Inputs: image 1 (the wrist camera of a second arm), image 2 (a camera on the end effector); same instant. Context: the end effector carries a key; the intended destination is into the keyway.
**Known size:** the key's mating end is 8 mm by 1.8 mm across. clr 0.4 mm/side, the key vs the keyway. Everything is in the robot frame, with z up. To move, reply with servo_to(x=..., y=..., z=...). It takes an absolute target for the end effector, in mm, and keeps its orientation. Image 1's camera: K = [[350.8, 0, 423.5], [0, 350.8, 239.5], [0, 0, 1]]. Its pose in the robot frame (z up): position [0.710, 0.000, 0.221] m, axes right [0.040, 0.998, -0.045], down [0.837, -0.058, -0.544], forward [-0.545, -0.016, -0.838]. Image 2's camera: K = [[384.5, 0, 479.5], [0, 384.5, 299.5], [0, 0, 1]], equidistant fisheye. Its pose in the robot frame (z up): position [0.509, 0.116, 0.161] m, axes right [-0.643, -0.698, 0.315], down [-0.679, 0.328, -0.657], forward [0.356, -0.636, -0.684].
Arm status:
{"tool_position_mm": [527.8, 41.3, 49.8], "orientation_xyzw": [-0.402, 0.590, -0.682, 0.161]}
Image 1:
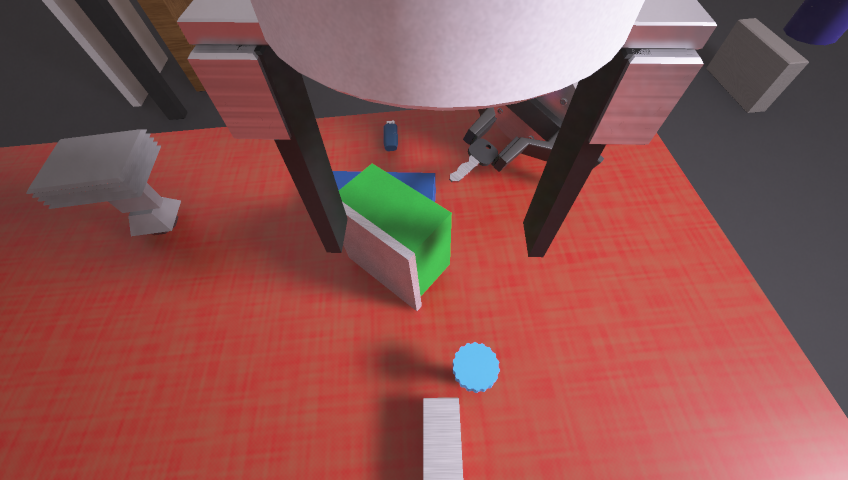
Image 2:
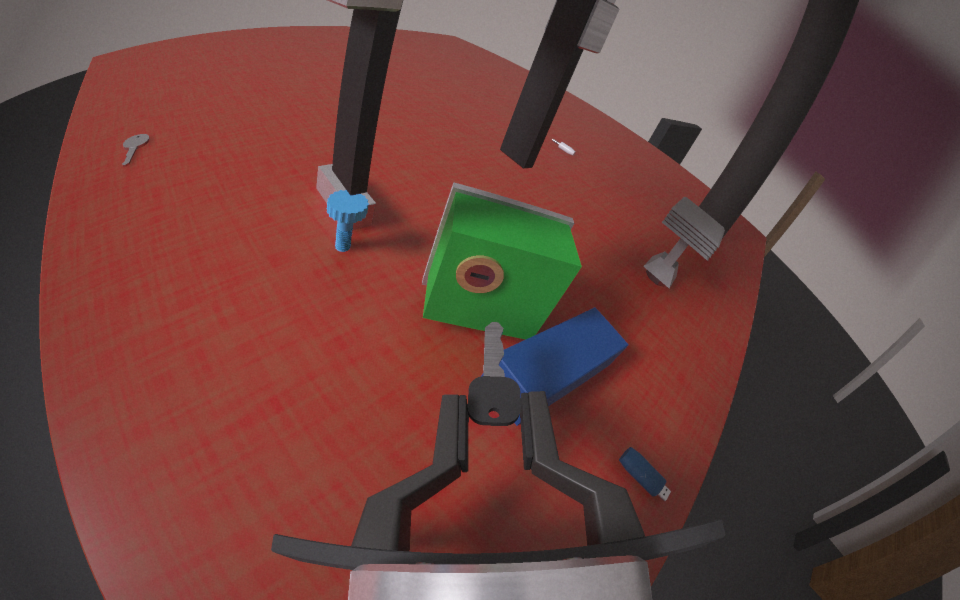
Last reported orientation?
[-0.402, 0.590, -0.682, 0.161]
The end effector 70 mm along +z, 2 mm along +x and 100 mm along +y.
servo_to(x=529.8, y=141.3, z=119.8)
